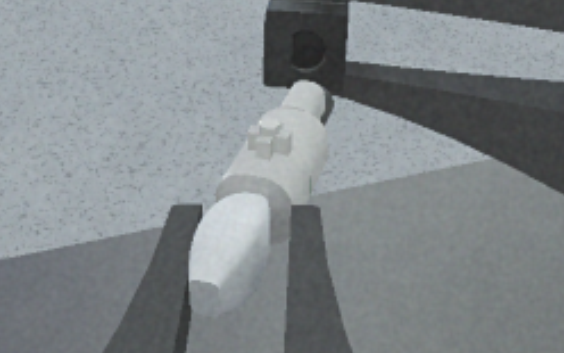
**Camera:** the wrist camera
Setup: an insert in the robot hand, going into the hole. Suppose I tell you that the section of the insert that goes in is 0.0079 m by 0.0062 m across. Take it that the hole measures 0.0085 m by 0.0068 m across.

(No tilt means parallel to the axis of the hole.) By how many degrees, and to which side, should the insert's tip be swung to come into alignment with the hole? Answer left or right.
12.4 degrees, left

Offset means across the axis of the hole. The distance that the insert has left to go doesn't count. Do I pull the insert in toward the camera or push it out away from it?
Pull it in toward the camera, 5.7 mm.

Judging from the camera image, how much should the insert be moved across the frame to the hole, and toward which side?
3.8 mm toward the left

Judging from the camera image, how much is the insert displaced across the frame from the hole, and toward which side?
3.8 mm toward the right

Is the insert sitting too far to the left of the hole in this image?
No

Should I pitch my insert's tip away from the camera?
Yes.

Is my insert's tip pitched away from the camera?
No.
